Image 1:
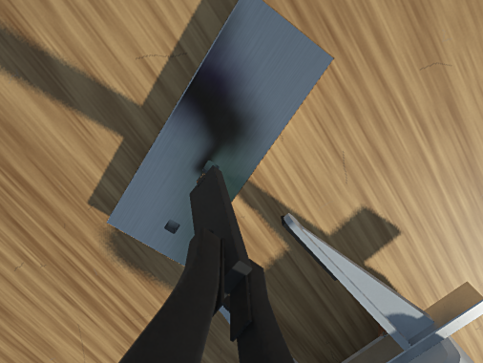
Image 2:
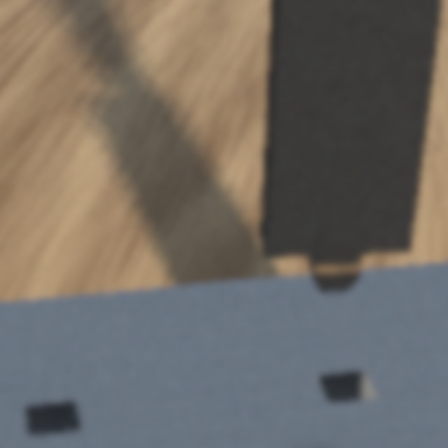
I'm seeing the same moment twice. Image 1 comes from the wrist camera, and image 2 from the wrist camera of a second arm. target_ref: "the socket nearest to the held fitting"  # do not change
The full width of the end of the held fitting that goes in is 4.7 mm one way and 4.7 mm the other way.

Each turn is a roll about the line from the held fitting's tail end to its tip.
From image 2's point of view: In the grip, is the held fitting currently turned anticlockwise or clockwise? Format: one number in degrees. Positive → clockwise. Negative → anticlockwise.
3

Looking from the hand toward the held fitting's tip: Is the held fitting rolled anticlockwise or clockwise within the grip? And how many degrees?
3° clockwise

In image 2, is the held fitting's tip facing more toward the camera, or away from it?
Away

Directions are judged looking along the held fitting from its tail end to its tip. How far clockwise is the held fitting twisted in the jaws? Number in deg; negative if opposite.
3
